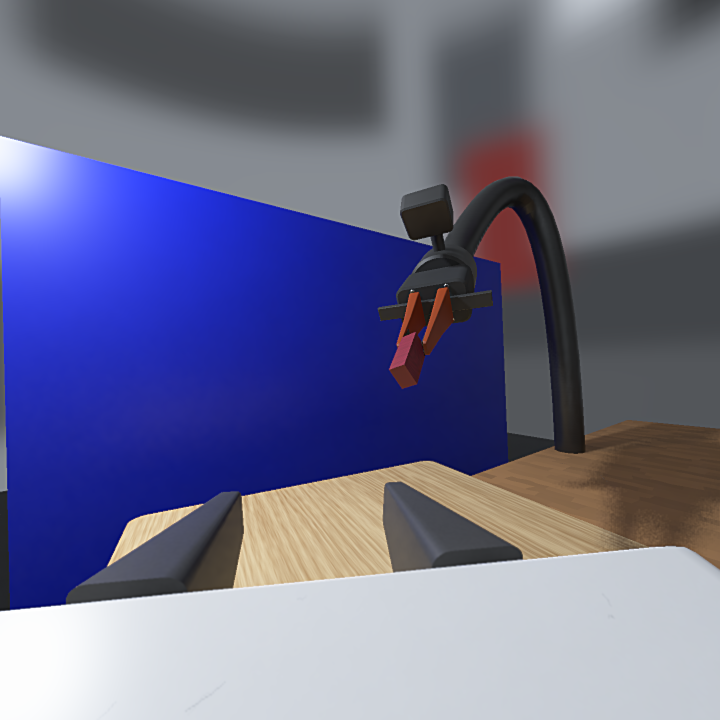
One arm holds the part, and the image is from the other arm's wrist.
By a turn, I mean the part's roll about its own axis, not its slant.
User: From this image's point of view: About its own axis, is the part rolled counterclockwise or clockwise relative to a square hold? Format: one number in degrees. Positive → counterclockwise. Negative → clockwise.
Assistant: 17

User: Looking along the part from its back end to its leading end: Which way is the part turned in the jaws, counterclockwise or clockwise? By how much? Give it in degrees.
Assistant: 17 degrees clockwise
